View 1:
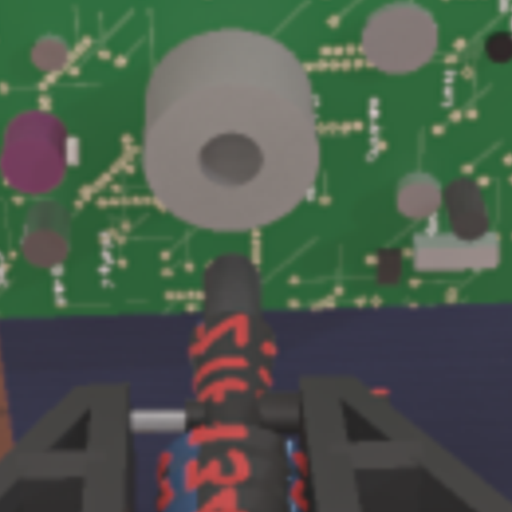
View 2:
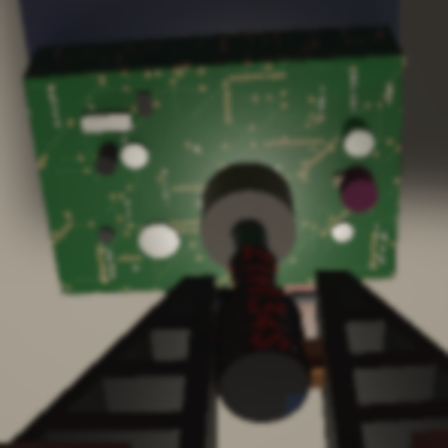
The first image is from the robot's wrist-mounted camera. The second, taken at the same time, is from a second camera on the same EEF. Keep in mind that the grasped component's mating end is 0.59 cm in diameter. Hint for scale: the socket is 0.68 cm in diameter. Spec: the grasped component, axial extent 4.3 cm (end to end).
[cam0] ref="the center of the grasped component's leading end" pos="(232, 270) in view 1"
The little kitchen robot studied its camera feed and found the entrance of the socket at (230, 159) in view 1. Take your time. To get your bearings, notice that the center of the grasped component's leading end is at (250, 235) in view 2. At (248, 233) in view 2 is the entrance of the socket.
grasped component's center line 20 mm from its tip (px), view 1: (232, 414)
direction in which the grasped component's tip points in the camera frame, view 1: [0.09, -0.64, 0.76]
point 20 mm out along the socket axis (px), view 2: (251, 297)
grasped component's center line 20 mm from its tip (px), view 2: (256, 297)
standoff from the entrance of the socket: 11 mm
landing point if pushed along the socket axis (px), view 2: (248, 204)
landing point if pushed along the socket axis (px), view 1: (229, 210)

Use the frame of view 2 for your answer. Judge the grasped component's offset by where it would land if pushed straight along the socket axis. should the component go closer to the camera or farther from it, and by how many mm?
farther from the camera, 6 mm

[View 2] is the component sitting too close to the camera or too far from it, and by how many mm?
too close to the camera, 6 mm

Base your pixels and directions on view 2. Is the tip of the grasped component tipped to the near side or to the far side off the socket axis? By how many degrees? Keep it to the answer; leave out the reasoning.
4° to the far side

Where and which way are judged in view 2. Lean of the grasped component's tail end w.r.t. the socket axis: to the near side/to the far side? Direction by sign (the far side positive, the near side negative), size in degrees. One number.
-4
